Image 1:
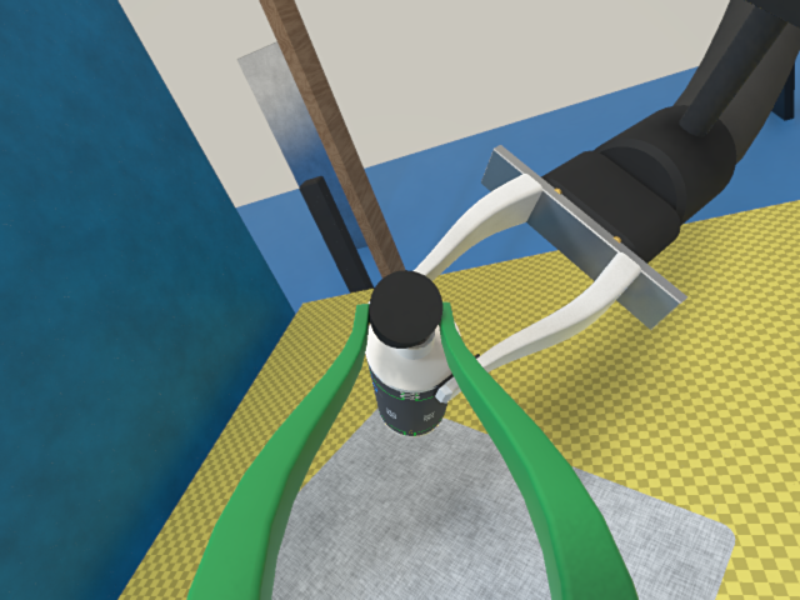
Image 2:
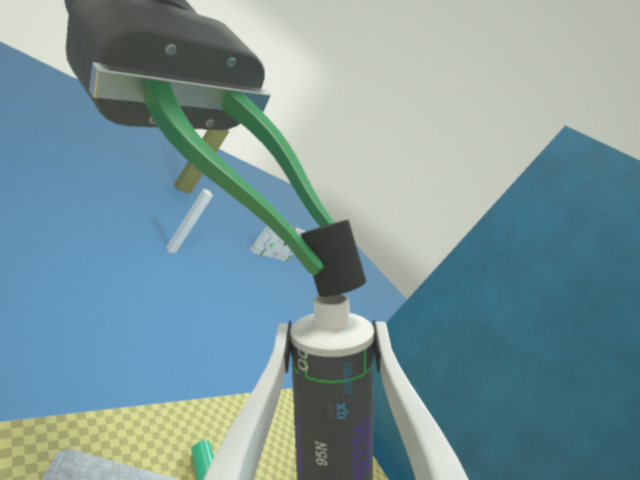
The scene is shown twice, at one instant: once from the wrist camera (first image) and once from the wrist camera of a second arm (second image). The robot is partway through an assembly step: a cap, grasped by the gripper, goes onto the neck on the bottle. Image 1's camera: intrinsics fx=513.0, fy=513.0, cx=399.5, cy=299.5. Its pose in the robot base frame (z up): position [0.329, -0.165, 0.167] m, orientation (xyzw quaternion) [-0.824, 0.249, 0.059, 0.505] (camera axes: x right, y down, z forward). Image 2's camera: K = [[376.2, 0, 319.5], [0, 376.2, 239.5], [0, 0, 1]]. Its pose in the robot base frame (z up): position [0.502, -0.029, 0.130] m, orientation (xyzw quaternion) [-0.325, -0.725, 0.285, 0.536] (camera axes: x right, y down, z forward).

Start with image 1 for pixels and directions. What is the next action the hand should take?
Tilt the cap's back end 4° left and 17° away from the camera, pivoting on its leading end. Move the cap 4.2 mm right and 2.6 mm toward the camera. Then push it straight on.
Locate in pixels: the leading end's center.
(401, 317)
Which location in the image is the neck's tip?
(413, 329)
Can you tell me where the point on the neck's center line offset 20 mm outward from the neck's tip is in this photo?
(414, 304)
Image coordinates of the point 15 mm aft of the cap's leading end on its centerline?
(403, 311)
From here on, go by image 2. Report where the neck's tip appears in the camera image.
(331, 298)
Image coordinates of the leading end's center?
(342, 288)
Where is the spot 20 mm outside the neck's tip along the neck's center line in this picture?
(330, 251)
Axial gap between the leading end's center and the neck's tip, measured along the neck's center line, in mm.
3.9 mm
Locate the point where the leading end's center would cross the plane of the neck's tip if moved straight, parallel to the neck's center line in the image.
(342, 297)
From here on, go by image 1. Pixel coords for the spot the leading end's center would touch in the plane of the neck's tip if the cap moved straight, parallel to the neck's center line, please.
(401, 322)
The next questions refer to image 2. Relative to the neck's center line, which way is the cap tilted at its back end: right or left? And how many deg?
15° left
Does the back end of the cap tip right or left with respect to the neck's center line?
left
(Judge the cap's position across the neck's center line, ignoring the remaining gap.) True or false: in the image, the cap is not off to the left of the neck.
True
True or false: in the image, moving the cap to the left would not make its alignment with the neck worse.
True
